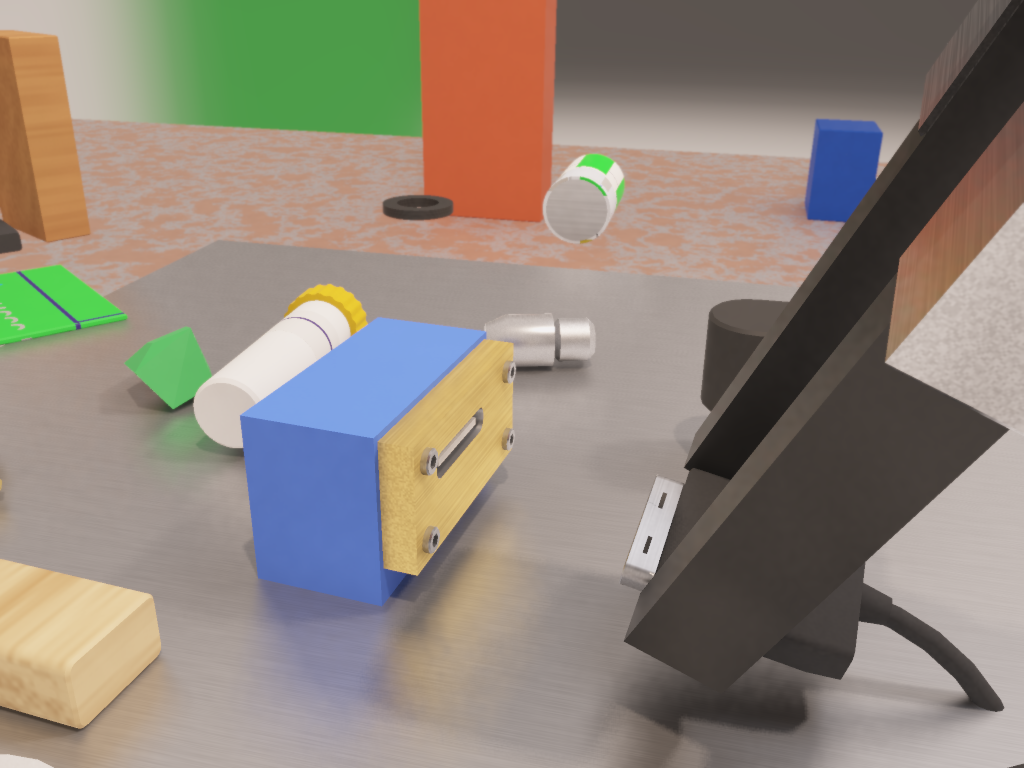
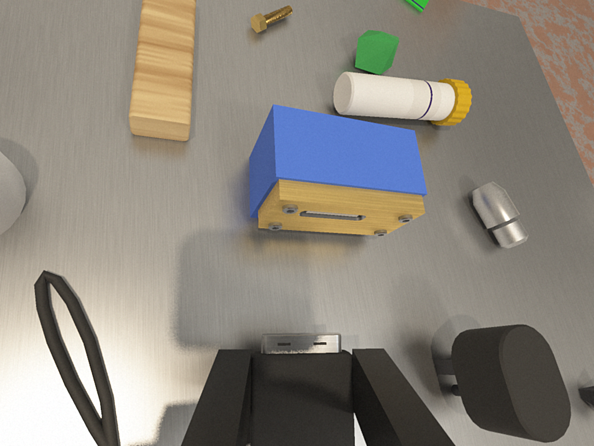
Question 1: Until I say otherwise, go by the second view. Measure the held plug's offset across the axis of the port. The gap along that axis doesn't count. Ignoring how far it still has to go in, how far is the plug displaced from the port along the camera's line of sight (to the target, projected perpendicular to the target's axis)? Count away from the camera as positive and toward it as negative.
-2 mm
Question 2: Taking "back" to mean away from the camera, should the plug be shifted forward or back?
back
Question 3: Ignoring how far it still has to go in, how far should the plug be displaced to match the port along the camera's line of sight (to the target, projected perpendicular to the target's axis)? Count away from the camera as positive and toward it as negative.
+2 mm
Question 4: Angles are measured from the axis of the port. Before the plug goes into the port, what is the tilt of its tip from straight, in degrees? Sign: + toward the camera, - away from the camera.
+10°
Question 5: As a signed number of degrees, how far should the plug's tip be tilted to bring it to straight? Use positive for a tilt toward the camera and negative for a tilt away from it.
-10°
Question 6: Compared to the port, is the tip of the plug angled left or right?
Right.
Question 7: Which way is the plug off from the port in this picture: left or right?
left
